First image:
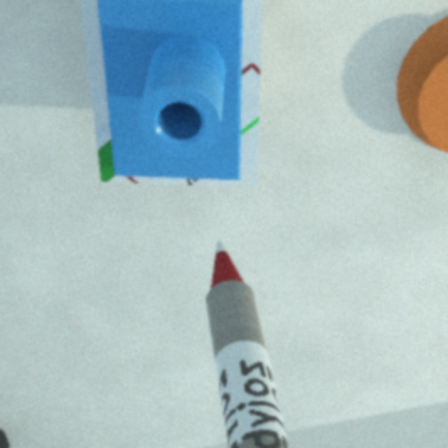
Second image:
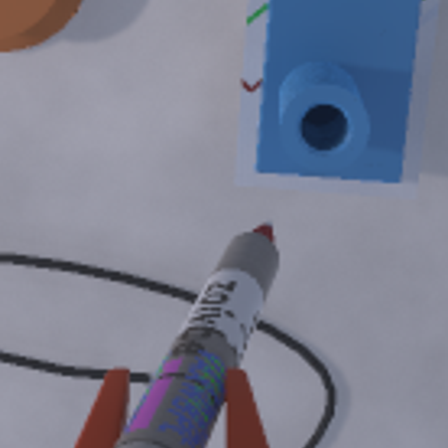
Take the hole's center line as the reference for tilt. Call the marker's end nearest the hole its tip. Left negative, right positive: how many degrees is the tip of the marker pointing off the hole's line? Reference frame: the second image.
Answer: 9.4°
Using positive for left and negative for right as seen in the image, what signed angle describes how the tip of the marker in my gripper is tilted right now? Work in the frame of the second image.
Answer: -9.4°
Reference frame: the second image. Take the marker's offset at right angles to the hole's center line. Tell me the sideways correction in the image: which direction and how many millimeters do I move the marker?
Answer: Right, 15.8 mm
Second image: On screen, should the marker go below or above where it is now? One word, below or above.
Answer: above
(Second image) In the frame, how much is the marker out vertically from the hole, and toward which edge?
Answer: 5.0 mm, toward the bottom edge
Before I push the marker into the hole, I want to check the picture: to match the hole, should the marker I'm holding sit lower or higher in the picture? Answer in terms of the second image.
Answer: higher
